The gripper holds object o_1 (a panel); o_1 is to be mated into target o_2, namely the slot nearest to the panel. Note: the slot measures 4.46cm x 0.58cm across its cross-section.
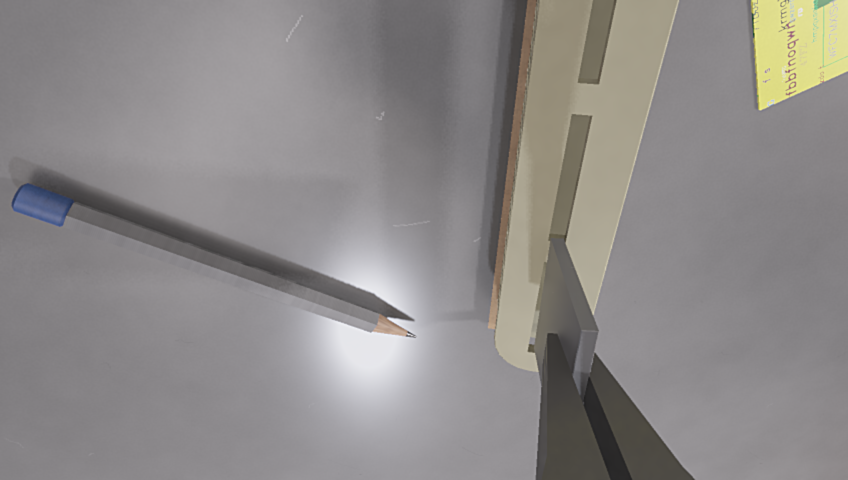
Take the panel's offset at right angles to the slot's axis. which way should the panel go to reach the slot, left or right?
left
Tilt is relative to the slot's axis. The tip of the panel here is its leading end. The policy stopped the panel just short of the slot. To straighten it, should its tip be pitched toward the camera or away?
Its tip should be pitched toward the camera.
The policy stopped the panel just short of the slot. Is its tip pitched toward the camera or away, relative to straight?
Its tip is pitched away from the camera.
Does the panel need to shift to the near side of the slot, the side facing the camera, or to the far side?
far
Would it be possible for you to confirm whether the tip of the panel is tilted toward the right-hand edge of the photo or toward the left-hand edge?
It is tilted toward the left-hand edge.
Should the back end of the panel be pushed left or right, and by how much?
Left, 7°
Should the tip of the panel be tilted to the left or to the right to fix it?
The tip should be tilted to the right.
